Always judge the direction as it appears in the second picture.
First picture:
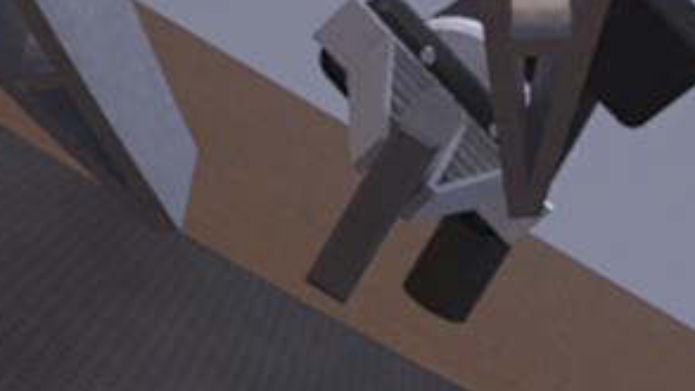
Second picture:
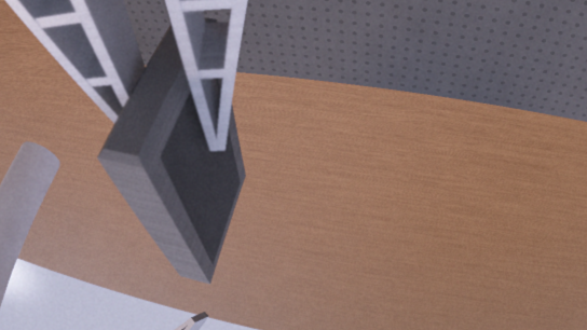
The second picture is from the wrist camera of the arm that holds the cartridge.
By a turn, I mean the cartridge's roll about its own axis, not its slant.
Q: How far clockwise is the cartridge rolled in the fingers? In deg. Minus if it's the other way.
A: 15

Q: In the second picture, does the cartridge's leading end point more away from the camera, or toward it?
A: away

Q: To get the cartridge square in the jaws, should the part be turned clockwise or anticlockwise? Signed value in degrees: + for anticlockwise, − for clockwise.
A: 15
